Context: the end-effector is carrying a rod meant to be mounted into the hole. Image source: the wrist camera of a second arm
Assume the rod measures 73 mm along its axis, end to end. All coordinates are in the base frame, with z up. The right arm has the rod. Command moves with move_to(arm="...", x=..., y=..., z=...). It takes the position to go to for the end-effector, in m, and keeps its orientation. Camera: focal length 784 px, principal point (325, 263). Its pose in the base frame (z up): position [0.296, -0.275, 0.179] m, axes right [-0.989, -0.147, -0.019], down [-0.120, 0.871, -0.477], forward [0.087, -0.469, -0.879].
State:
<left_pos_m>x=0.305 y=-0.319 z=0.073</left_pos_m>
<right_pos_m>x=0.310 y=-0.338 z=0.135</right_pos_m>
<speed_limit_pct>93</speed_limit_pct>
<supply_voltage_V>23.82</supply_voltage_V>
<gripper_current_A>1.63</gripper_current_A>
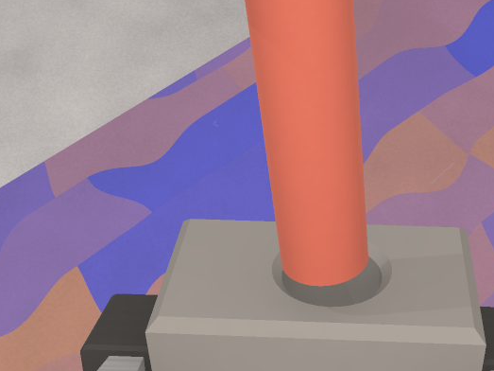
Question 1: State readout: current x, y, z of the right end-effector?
x=0.310 y=-0.338 z=0.135
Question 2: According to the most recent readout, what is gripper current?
1.63 A
